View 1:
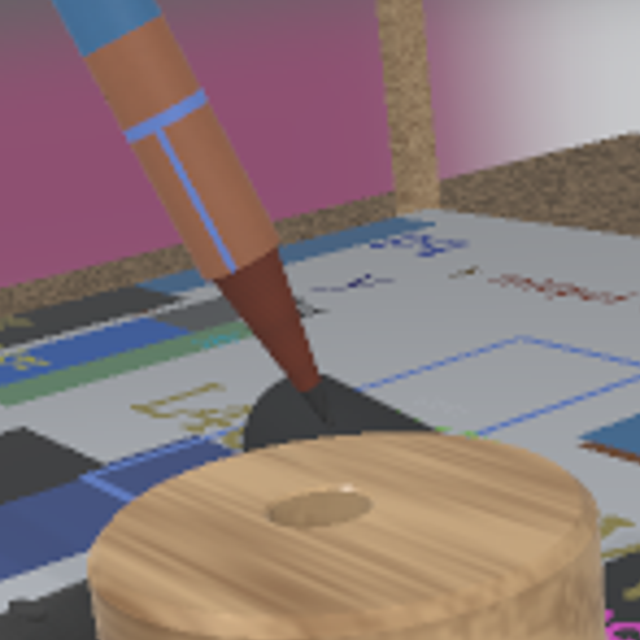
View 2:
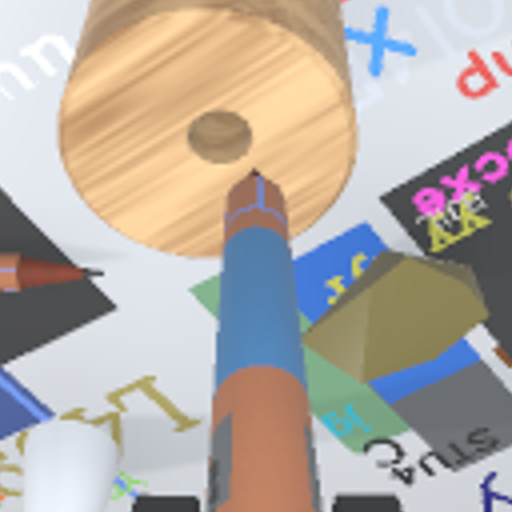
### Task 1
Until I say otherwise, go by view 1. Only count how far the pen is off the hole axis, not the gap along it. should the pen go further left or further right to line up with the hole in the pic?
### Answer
further left

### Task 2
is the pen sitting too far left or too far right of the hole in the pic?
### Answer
too far right

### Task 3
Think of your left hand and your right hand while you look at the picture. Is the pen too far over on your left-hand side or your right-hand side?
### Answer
It's too far over on the right-hand side.

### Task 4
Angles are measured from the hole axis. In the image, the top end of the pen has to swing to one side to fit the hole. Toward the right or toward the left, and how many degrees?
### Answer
Toward the right, 20.7°

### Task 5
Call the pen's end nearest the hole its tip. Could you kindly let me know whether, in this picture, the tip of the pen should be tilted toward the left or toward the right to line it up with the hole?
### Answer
The tip should be tilted toward the left.

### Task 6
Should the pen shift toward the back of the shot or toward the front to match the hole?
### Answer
Toward the front
